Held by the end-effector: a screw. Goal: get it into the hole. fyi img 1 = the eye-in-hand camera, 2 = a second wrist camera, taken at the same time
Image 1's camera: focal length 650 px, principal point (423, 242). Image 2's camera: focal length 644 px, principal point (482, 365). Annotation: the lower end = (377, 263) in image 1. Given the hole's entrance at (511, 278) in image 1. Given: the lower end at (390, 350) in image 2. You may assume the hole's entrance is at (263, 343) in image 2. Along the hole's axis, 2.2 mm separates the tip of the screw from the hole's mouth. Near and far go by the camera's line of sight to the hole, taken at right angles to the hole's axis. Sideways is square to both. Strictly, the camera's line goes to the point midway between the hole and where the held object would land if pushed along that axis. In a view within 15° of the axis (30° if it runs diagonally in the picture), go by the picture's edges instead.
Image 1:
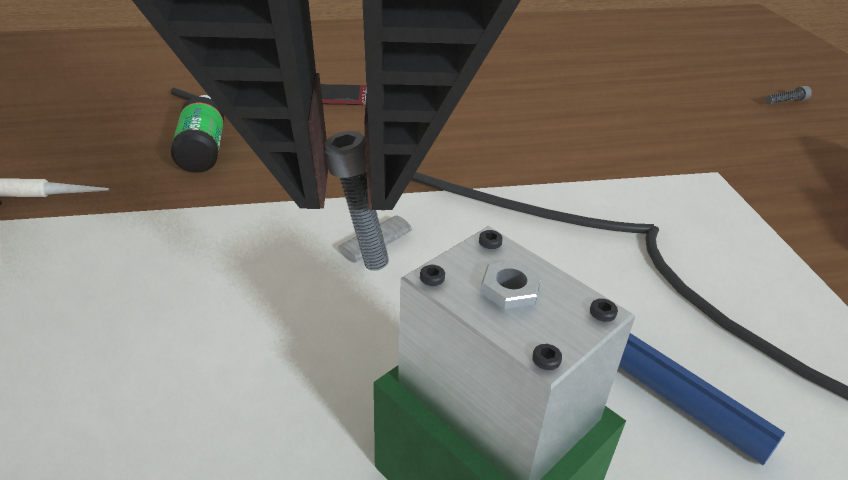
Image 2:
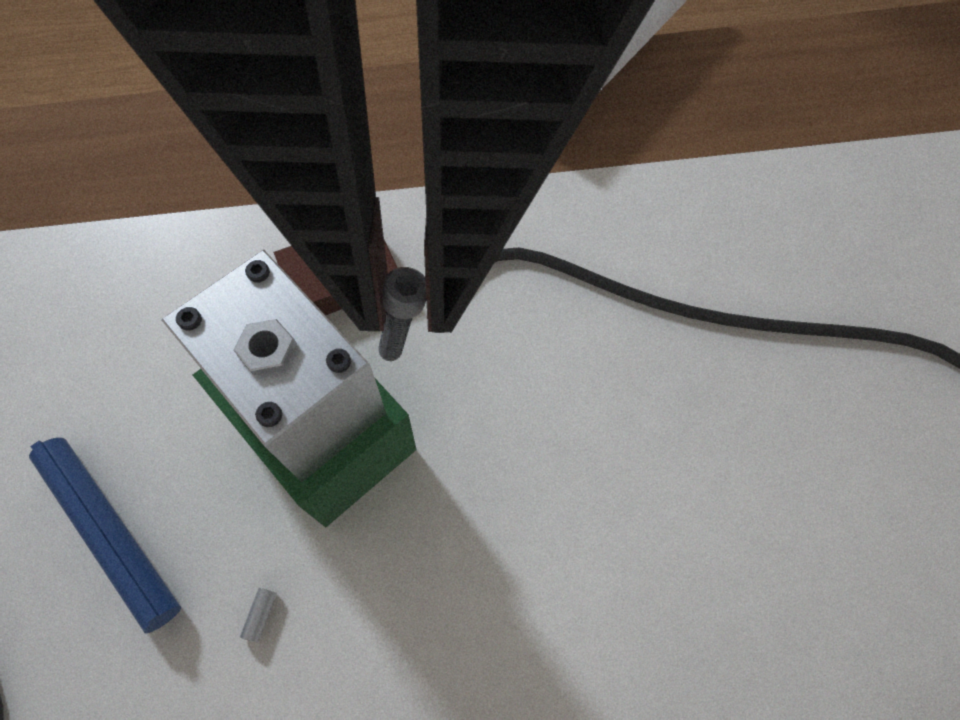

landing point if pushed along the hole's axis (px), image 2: (390, 354)
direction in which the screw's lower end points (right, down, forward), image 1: [0.16, 0.77, 0.62]
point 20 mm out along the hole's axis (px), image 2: (238, 306)
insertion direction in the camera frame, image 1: [-0.04, 0.78, 0.62]
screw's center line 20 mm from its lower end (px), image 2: (399, 314)
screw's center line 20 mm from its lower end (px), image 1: (358, 194)
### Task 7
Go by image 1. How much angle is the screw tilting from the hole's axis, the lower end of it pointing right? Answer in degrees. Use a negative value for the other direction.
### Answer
+11.4
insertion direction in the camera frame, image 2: [-0.03, 0.39, 0.92]
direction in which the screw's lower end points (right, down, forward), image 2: [-0.23, 0.38, 0.90]
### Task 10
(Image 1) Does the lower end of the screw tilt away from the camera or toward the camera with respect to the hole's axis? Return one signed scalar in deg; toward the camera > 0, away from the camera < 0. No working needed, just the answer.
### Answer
-1.1
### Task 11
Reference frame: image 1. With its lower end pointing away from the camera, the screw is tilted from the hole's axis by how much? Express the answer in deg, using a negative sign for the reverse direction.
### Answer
+1.1
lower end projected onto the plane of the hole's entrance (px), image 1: (377, 269)
